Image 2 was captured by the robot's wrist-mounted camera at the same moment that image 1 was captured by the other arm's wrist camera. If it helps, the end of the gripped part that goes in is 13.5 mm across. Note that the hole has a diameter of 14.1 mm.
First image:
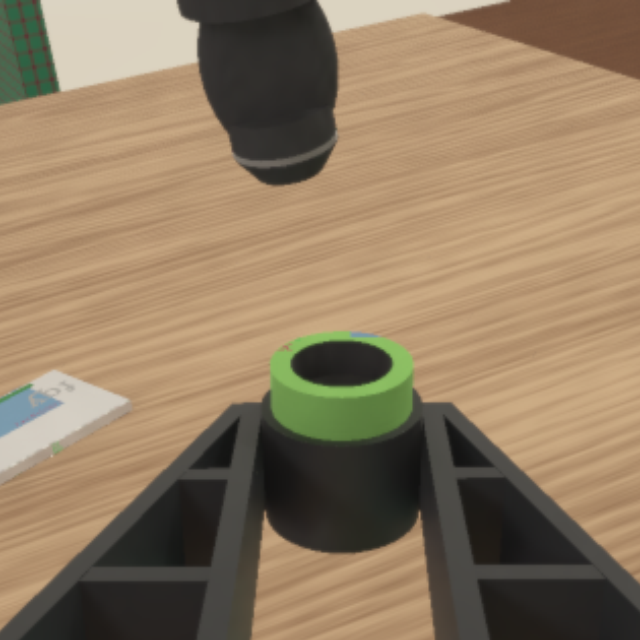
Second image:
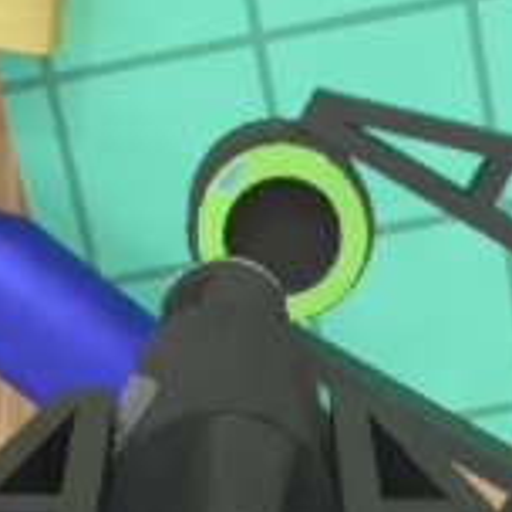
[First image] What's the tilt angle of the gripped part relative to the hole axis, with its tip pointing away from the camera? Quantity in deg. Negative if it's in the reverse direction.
+5
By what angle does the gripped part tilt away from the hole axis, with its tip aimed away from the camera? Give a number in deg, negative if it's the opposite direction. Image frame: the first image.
+5
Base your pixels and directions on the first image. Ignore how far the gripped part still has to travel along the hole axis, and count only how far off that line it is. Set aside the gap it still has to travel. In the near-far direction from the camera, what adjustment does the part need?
Move it nearer the camera.
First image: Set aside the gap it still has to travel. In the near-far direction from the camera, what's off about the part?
It's too far from the camera.
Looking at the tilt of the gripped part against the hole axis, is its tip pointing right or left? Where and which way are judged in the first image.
Right
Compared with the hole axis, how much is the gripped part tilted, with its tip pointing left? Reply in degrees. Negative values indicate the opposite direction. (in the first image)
-10
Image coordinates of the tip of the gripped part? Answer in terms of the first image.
(290, 170)
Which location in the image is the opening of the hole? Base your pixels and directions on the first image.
(341, 362)
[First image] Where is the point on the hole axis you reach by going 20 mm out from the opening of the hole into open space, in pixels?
(341, 222)
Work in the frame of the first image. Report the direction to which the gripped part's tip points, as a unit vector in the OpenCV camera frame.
[0.17, 0.78, 0.61]
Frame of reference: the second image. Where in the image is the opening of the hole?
(282, 236)
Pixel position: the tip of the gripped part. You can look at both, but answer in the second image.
(224, 306)
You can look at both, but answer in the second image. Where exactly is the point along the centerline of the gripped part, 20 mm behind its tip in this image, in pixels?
(223, 383)
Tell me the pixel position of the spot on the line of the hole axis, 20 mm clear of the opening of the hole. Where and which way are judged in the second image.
(288, 265)
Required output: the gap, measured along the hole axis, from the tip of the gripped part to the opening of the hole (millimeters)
25.4
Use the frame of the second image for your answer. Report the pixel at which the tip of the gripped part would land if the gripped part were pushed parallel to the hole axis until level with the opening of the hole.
(223, 266)
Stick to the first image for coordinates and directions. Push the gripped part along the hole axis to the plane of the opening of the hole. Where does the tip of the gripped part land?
(295, 348)
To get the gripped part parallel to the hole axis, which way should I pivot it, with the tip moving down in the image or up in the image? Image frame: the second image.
Down
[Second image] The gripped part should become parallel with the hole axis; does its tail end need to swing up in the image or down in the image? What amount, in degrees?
11° up
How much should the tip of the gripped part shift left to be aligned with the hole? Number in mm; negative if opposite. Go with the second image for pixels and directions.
-6.9
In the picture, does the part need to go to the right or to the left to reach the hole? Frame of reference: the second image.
It needs to go to the right.
